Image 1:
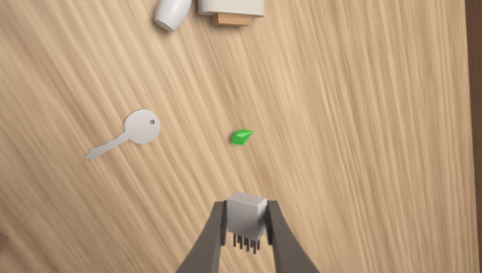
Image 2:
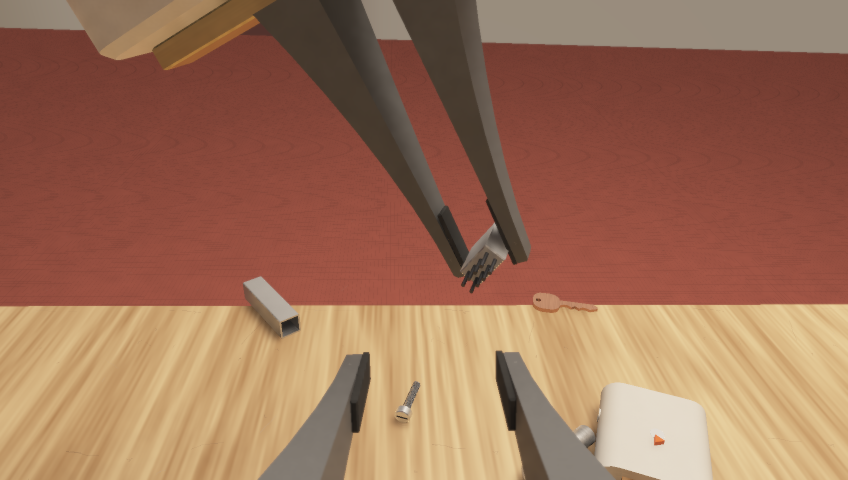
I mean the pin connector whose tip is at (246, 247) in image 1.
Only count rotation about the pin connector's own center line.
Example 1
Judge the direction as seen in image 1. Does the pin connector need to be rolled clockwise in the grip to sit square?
No
